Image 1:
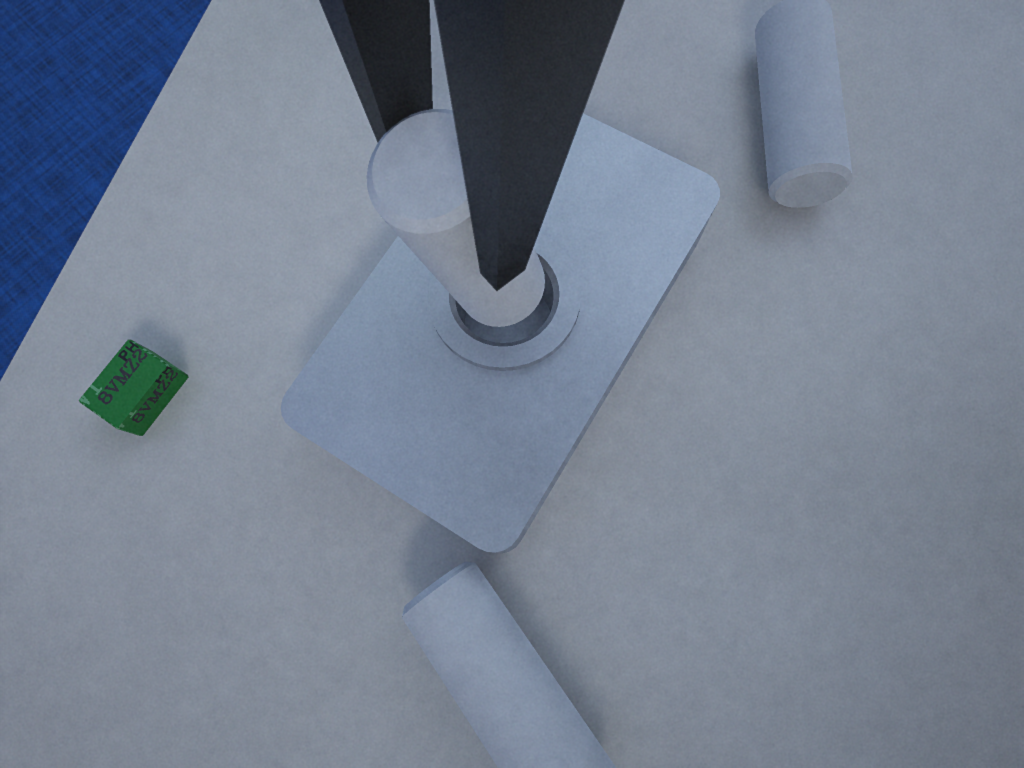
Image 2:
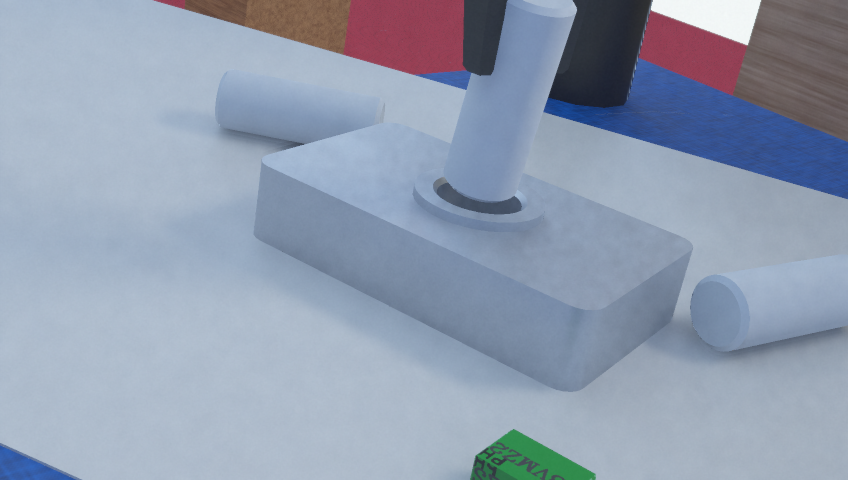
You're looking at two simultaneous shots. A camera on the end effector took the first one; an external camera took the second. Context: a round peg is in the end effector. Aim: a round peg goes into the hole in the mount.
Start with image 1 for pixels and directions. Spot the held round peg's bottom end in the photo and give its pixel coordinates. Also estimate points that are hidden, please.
x=502, y=285

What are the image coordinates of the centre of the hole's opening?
x=503, y=293

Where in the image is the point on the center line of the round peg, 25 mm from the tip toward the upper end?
x=483, y=255

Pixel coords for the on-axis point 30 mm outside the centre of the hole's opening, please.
x=497, y=248

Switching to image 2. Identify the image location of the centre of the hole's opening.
x=480, y=193

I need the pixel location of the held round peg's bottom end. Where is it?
x=478, y=184

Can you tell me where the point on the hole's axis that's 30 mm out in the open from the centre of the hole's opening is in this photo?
x=496, y=113

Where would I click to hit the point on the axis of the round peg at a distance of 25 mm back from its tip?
x=497, y=122

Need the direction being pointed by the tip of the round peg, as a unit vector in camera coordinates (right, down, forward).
[-0.23, 0.81, 0.54]

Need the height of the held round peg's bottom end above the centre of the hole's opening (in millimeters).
3.4

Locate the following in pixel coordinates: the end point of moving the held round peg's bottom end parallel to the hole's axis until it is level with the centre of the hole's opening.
x=477, y=193

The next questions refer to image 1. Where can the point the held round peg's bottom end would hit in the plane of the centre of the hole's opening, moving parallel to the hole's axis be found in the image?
x=502, y=290

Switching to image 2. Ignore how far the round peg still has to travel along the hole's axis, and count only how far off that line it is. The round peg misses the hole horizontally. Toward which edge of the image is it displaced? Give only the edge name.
left

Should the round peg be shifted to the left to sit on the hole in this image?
No

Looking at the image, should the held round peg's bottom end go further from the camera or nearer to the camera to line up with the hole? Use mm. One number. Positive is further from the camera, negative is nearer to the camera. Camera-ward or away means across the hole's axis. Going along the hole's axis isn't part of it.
0.4

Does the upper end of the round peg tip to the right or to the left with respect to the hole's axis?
Right

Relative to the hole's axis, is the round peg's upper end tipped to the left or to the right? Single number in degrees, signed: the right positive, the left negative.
5

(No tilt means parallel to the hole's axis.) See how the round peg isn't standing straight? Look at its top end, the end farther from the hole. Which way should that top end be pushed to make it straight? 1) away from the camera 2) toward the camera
1

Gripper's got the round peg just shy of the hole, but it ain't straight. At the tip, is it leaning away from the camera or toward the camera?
Away
